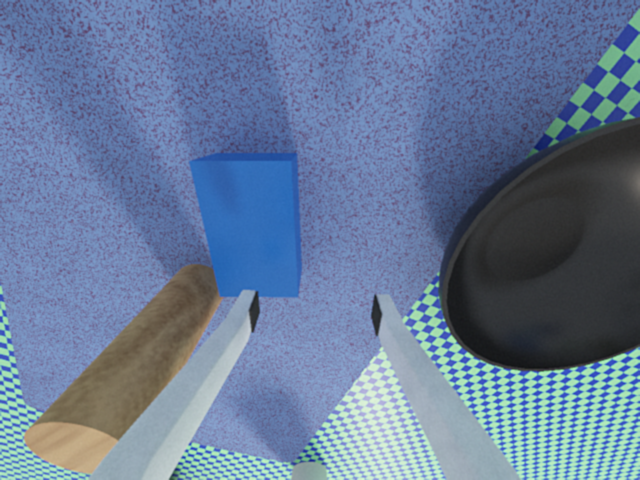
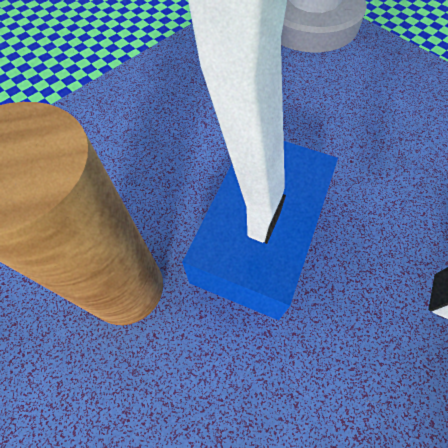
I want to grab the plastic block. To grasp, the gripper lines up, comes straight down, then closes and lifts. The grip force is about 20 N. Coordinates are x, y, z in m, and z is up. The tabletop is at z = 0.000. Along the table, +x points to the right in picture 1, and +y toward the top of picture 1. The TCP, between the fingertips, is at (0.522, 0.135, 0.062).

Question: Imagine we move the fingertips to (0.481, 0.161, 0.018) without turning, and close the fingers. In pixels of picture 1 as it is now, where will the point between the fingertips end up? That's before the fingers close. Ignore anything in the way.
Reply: (255, 226)

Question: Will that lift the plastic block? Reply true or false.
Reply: true
